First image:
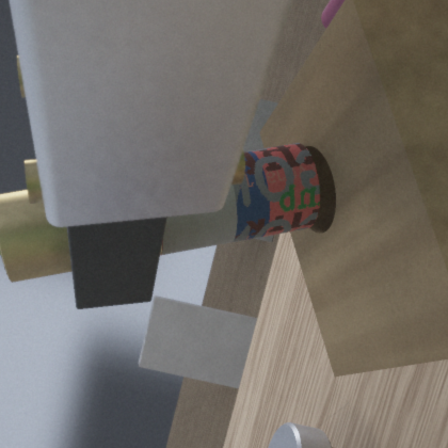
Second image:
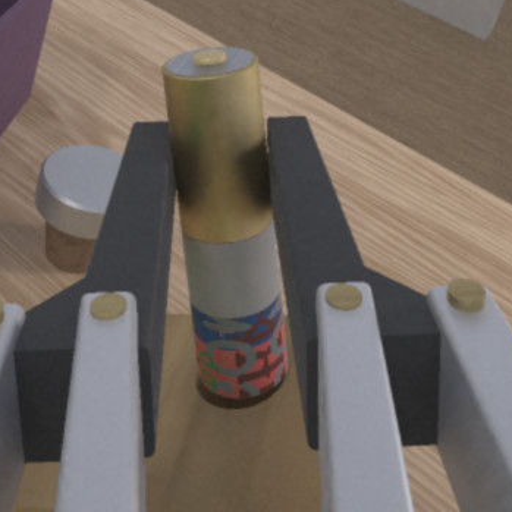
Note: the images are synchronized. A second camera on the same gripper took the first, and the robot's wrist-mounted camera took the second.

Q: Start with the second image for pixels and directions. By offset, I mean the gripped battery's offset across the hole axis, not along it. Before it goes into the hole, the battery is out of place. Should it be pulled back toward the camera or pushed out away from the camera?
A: Pushed out

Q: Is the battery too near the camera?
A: Yes

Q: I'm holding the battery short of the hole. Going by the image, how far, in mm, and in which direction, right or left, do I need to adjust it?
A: 0.7 mm, left

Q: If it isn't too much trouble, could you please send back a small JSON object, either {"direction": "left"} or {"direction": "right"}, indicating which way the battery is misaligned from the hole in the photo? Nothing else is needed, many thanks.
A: {"direction": "right"}

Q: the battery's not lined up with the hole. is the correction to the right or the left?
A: to the left

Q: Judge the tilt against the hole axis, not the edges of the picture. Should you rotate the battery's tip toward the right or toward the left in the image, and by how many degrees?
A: Toward the right, 4°

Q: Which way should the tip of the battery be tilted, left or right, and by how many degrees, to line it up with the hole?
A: Right, 4 degrees
